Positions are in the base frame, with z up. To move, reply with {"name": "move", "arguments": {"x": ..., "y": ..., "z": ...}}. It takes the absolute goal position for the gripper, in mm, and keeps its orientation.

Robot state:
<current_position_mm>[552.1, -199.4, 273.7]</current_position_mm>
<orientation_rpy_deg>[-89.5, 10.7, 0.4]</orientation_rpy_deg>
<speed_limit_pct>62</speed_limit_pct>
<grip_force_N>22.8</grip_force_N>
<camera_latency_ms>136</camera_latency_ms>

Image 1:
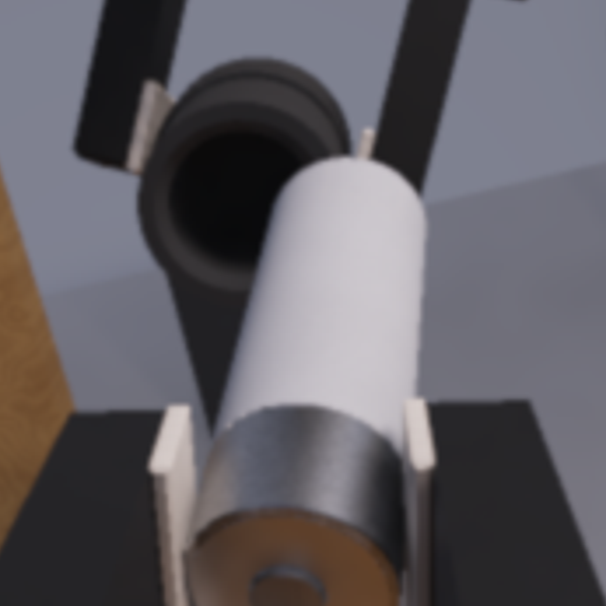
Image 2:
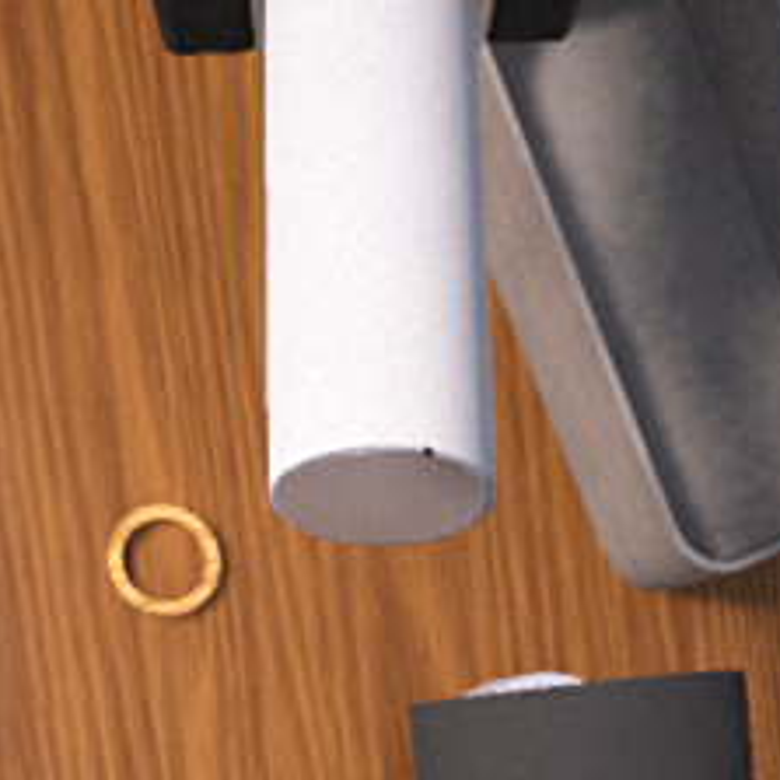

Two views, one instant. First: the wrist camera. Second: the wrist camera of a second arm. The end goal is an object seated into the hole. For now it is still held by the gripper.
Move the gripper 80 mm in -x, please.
{"name": "move", "arguments": {"x": 472.1, "y": -199.4, "z": 273.7}}
